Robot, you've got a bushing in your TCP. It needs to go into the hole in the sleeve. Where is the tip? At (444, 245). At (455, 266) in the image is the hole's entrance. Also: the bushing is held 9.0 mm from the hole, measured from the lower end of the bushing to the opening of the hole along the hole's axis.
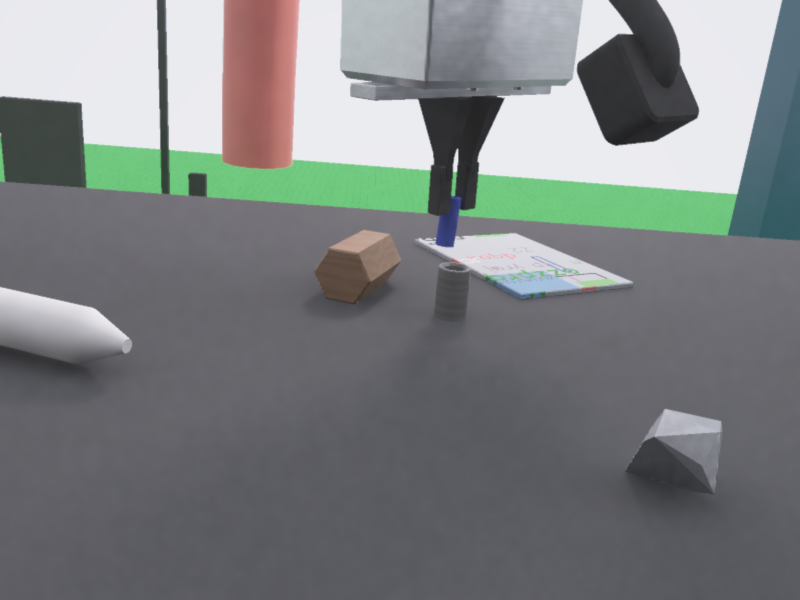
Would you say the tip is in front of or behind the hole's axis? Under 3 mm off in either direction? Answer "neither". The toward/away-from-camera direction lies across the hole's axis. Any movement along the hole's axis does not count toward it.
Behind
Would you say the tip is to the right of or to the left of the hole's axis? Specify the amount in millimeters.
6.5 mm left
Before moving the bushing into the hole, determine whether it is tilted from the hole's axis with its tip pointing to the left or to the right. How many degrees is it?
2.9° left
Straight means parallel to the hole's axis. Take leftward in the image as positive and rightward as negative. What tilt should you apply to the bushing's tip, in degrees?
-2.9°
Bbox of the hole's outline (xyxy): [443, 263, 466, 270]
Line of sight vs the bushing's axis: 79.3°
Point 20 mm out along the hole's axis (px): (459, 228)
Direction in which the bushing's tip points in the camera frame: [-0.14, 0.95, 0.26]
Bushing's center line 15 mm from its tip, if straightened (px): (447, 216)
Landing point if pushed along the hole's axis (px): (442, 262)
